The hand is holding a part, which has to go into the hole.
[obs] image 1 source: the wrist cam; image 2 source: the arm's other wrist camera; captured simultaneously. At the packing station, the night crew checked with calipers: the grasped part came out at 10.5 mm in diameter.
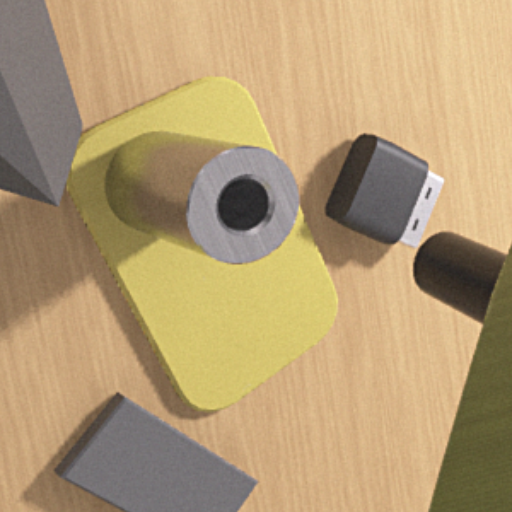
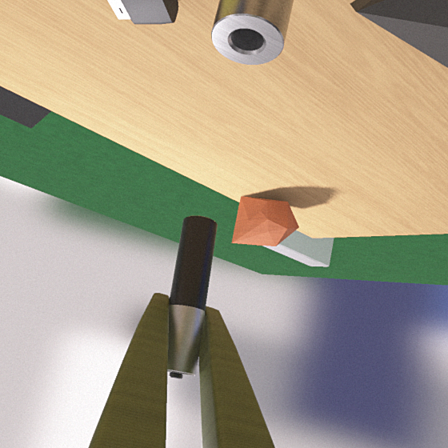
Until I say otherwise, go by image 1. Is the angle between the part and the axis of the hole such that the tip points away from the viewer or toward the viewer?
Away
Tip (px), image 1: (441,263)
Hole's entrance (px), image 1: (246,205)
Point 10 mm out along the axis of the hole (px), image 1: (270,211)
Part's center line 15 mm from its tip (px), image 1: (493,288)
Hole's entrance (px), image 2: (246,42)
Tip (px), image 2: (200,221)
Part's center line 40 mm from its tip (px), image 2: (178,357)
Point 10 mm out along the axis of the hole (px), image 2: (240,68)
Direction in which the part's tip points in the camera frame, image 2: [0.16, -0.93, 0.33]
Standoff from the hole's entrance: 63.7 mm
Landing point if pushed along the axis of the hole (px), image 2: (243,40)
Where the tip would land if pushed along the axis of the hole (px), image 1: (248,210)

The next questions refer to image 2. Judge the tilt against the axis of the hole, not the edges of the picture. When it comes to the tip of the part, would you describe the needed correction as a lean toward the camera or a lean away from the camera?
Toward

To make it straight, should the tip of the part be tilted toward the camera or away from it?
The tip should be tilted 8° toward the camera.
